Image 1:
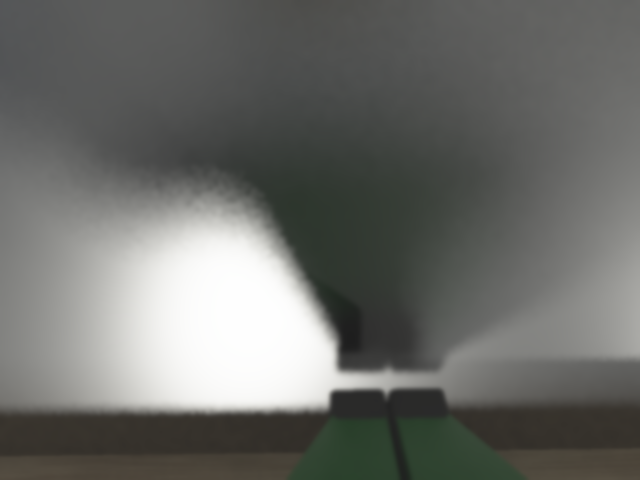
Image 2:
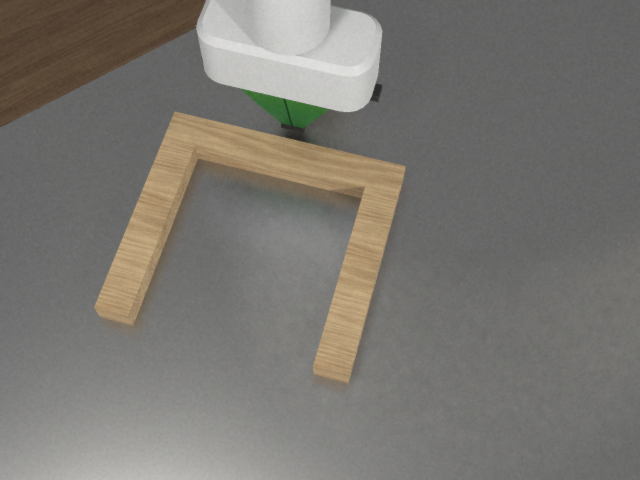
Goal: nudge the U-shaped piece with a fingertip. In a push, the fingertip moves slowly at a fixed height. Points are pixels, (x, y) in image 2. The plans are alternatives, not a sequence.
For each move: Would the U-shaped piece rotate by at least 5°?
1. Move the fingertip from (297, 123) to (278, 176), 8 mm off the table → No
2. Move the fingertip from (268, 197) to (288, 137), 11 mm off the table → No
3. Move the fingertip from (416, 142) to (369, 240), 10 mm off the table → Yes
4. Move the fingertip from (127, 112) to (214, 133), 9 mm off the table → Yes
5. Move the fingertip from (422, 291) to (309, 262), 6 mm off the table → Yes
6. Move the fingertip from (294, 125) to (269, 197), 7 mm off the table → No
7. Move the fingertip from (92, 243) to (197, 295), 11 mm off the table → Yes
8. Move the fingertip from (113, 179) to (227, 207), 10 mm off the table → No
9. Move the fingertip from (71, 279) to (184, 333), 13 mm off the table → Yes
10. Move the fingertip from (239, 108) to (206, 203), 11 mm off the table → Yes
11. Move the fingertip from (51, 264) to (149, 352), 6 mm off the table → Yes
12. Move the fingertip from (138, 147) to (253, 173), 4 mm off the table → Yes
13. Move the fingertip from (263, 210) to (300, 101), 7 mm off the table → No
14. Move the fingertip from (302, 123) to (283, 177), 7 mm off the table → No
